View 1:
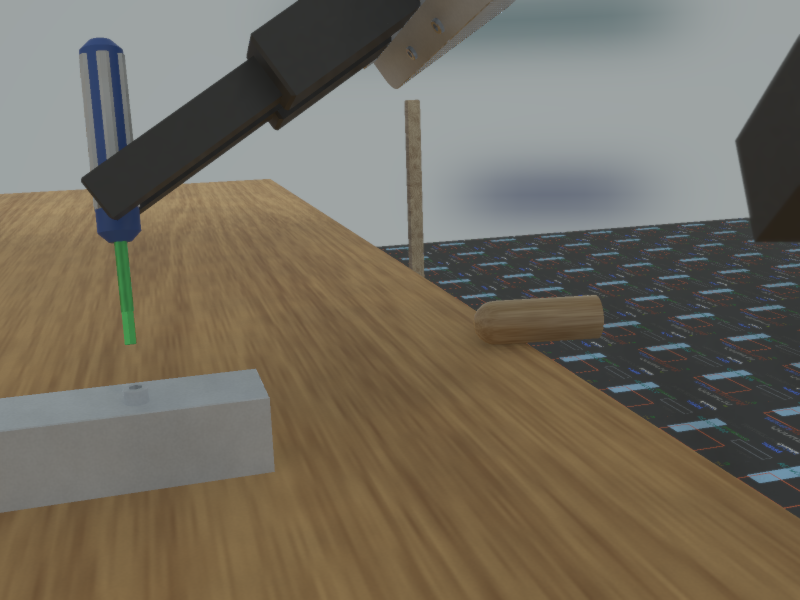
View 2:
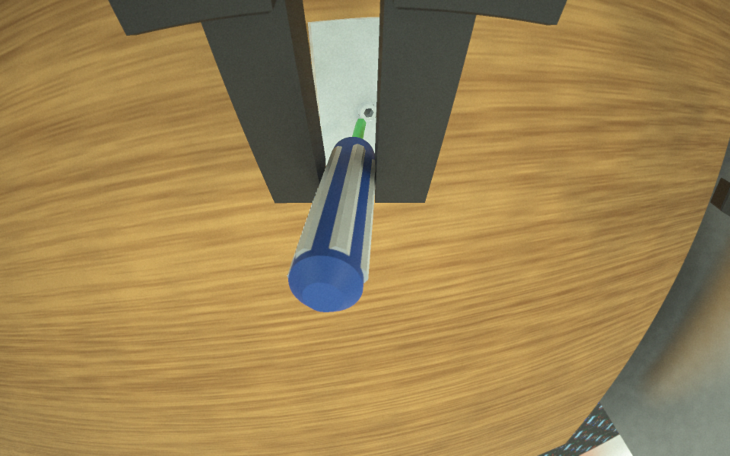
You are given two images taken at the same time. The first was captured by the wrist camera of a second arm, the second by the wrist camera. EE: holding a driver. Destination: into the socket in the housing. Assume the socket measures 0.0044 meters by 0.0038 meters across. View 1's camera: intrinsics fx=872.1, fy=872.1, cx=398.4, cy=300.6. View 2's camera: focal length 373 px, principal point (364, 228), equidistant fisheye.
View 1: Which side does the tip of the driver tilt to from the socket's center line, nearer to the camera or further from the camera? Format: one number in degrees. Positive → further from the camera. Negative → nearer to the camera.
-14.2

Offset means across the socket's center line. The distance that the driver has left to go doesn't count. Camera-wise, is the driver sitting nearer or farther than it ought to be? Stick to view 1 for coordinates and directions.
farther

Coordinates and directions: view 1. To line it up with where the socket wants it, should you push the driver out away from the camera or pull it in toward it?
Pull in

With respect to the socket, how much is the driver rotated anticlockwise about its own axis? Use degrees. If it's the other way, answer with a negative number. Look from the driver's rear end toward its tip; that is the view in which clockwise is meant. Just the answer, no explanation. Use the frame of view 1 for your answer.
-3.4

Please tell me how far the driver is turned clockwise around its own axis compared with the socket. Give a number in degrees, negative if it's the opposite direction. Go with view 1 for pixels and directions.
3.4
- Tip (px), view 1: (130, 344)
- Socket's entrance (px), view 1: (135, 387)
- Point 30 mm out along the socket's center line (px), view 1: (124, 290)
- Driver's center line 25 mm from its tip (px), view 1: (122, 262)
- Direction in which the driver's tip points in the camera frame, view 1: [0.10, 0.99, 0.00]
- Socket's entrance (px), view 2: (368, 112)
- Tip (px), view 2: (361, 122)
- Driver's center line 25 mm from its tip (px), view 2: (355, 145)
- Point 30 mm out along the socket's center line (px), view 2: (386, 135)
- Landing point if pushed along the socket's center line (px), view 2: (355, 114)
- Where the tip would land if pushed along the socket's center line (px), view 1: (134, 381)

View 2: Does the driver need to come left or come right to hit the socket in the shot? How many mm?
Right, 5 mm

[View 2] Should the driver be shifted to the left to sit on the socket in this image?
No

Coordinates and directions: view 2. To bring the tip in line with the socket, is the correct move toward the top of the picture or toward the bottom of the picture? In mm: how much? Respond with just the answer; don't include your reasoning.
0 mm
